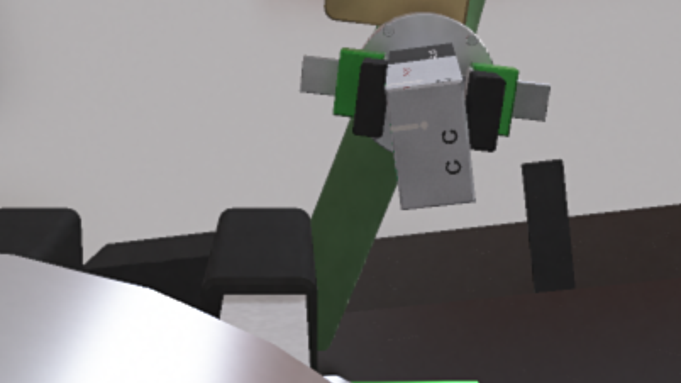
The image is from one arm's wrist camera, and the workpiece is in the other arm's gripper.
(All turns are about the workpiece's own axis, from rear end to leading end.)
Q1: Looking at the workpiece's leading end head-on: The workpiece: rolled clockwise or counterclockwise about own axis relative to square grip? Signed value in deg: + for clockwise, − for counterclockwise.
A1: -15
